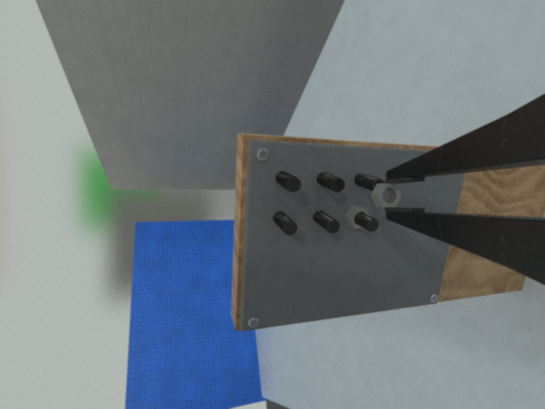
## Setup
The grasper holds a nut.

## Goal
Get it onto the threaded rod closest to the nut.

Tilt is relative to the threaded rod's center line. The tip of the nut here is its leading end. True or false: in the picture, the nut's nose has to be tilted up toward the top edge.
True
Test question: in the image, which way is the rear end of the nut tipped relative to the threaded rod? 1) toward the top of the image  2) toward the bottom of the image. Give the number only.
1
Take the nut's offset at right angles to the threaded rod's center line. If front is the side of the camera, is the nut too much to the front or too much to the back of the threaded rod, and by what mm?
Too much to the back, 2 mm.
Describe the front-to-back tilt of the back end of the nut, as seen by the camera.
Leaning toward the camera
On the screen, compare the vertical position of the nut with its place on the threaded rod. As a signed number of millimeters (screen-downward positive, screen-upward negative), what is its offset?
+3 mm
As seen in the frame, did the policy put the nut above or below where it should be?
Below
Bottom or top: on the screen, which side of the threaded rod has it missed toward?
bottom
